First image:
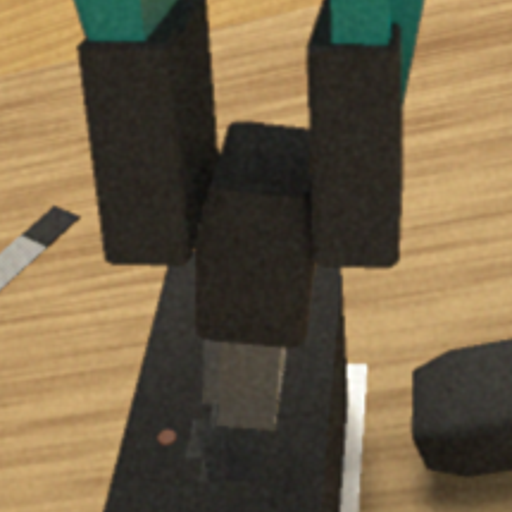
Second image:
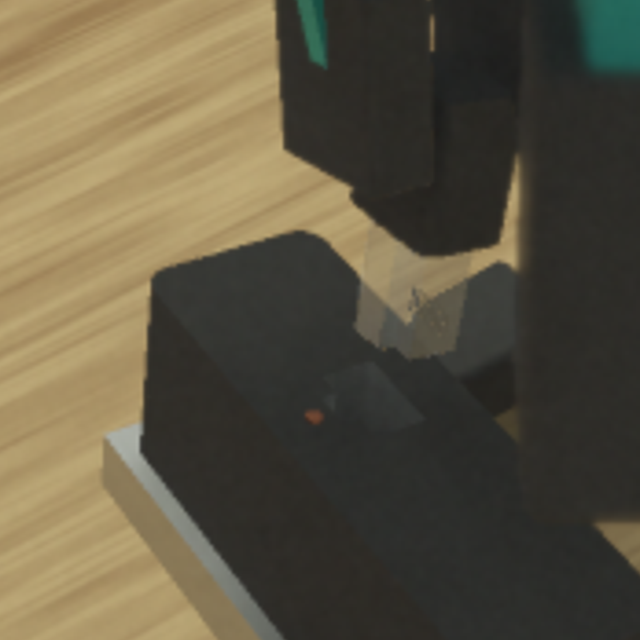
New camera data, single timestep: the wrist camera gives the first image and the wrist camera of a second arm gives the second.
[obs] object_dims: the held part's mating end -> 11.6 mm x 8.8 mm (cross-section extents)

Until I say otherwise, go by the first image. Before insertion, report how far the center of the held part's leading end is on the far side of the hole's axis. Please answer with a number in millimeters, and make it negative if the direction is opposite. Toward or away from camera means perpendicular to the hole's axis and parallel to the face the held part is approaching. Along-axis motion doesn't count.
-0.8

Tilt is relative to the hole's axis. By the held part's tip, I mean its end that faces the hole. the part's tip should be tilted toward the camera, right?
no

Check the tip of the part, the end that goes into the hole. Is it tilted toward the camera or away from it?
Toward the camera

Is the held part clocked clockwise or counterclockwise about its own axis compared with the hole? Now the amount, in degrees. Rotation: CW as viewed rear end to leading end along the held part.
0.0°

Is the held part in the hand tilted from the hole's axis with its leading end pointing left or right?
Left

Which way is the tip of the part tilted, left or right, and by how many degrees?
Left, 8.6 degrees
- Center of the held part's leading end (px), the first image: [252, 392]
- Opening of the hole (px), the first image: [235, 439]
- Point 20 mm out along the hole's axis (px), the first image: [217, 334]
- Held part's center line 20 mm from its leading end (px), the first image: [260, 262]
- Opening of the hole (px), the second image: [373, 398]
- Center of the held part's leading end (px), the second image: [404, 332]
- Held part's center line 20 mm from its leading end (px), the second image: [430, 184]
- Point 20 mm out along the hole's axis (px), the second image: [393, 270]
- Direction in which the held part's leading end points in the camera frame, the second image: [-0.17, 0.86, 0.48]
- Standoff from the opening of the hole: 9.4 mm
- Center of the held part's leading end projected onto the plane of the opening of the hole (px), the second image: [394, 391]
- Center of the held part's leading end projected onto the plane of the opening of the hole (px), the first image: [259, 439]

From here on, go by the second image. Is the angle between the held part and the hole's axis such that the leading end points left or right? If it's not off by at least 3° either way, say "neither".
neither
